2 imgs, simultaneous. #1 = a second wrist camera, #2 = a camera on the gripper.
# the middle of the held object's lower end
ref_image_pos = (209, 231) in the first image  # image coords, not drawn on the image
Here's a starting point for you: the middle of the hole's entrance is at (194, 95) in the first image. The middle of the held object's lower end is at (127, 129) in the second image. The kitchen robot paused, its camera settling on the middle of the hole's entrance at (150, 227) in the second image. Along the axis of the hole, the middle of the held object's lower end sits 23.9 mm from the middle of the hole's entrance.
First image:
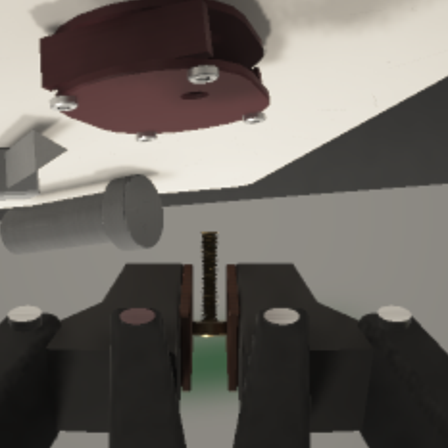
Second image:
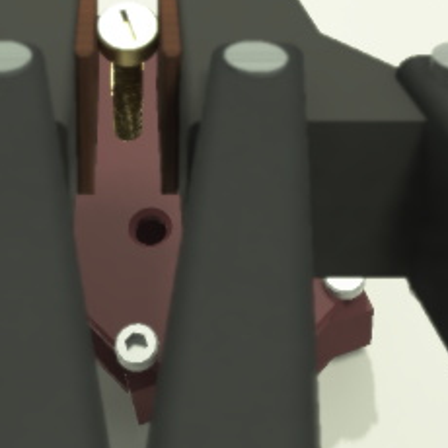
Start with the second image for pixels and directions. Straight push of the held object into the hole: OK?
Not yet. Swing the held object's back end 6° to the left and 3° further from the camera, pivoting on its tip. Shift the held object 3 mm further from the camera. Then push it straight in.
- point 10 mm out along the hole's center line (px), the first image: (200, 151)
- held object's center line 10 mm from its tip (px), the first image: (209, 292)
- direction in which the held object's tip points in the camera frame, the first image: [0.00, -0.99, 0.11]
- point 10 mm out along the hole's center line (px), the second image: (141, 180)
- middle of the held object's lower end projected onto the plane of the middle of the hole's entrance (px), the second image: (150, 249)
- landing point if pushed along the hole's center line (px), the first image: (193, 91)
